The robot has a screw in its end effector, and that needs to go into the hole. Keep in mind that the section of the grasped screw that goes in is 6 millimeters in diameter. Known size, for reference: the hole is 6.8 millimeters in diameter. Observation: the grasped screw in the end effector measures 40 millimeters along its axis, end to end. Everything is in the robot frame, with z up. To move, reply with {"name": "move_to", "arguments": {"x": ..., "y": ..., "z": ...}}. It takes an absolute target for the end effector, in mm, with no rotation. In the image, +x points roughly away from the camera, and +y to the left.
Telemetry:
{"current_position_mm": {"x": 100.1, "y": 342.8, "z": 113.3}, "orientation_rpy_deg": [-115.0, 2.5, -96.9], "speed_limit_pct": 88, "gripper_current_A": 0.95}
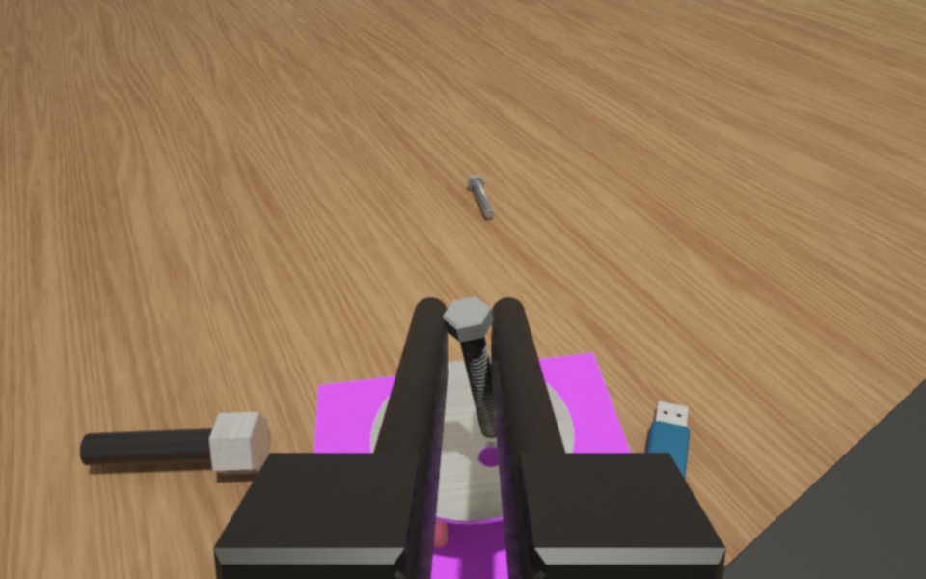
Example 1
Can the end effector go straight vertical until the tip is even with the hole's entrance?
{"name": "move_to", "arguments": {"x": 100.1, "y": 342.8, "z": 97.9}}
